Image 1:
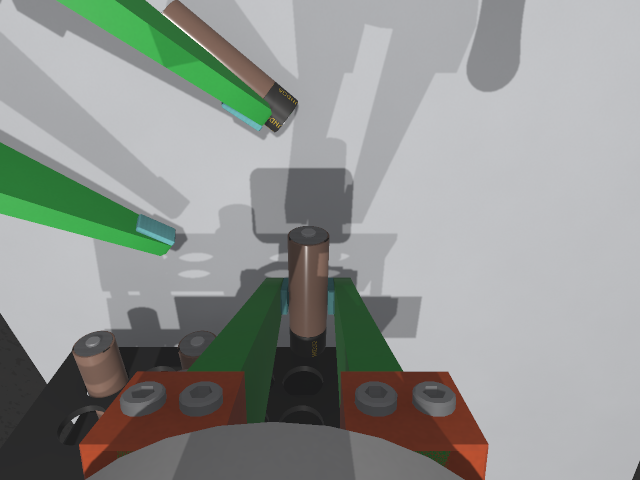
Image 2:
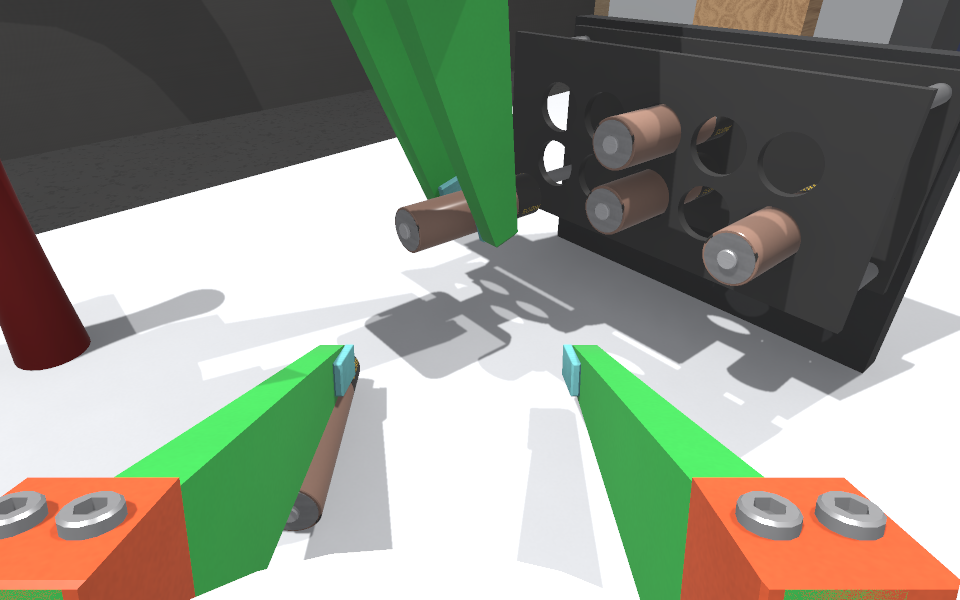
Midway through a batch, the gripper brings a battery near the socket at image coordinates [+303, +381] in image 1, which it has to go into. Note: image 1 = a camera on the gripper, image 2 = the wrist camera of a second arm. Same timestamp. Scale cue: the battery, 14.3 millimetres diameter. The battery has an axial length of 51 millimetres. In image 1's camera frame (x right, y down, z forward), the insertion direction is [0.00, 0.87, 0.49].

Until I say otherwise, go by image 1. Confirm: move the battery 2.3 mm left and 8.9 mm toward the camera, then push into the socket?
Yes. It's already straight, so go ahead.
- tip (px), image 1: (307, 345)
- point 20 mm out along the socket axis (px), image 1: (301, 343)
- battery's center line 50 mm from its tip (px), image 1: (308, 234)
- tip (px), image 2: (527, 193)
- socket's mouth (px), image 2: (554, 163)
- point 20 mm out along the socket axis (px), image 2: (512, 175)
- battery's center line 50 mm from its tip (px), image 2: (406, 230)
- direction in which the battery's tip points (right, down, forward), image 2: [0.78, -0.32, 0.54]
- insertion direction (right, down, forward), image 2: [0.77, -0.32, 0.55]
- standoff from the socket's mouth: 10.5 mm
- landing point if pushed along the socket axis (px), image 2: (548, 186)
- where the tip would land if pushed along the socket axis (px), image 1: (308, 364)
